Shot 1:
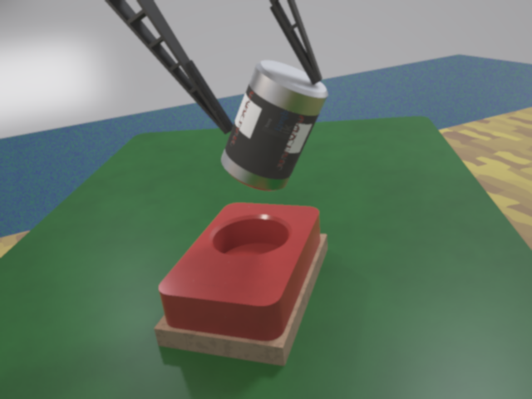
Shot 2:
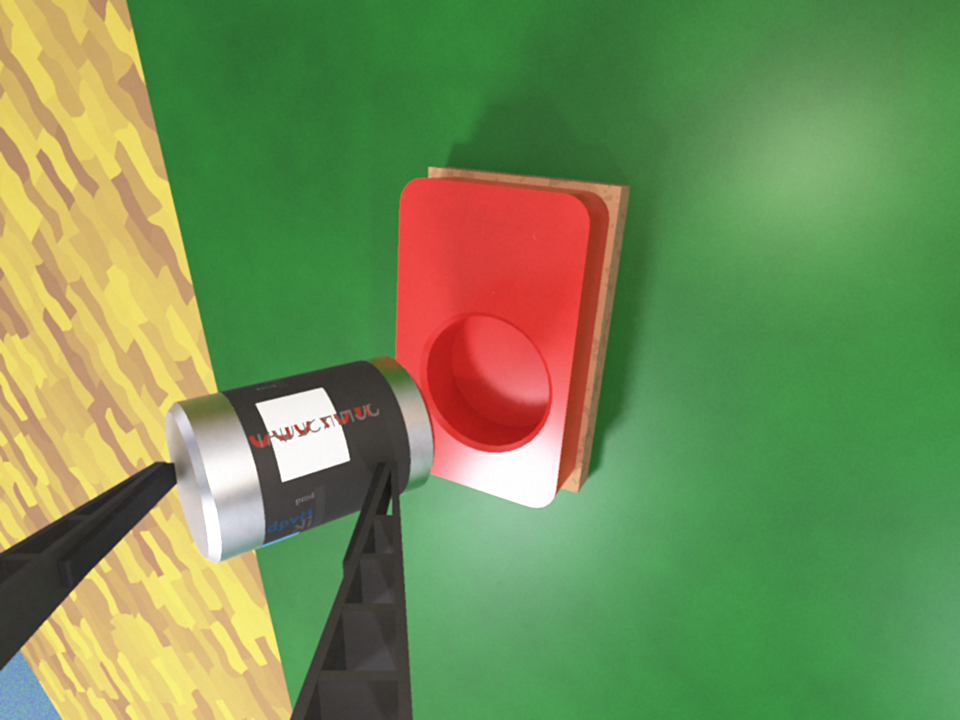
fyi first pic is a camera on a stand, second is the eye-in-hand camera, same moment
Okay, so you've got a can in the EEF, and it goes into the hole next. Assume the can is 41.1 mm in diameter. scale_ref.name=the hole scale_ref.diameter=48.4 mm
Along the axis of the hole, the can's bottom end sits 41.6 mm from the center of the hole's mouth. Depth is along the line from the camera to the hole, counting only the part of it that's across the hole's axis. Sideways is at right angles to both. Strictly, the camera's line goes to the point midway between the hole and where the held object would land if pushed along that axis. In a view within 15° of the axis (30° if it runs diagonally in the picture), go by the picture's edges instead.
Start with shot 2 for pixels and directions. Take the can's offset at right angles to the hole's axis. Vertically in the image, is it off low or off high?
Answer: High

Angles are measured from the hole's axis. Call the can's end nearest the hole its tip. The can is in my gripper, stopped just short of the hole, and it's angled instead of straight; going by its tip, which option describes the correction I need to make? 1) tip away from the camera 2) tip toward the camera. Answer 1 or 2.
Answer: 1

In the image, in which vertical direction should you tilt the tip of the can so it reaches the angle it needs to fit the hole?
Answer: Up

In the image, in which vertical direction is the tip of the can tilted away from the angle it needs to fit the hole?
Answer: Down

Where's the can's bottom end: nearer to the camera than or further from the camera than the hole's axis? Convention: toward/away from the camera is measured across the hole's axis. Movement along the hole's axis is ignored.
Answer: Further

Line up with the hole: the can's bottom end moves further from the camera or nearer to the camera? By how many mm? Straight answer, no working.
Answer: Nearer, 4.7 mm
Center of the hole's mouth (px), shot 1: [250, 233]
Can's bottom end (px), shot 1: [253, 172]
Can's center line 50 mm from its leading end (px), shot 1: [286, 94]
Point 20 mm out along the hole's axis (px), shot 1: [247, 205]
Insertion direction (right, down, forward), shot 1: [0.09, 0.90, 0.43]
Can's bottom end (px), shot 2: [401, 421]
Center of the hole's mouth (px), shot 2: [482, 384]
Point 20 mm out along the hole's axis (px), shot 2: [455, 403]
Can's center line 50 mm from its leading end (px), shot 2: [230, 471]
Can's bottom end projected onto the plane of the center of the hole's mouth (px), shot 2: [466, 379]
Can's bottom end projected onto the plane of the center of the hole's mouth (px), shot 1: [260, 234]
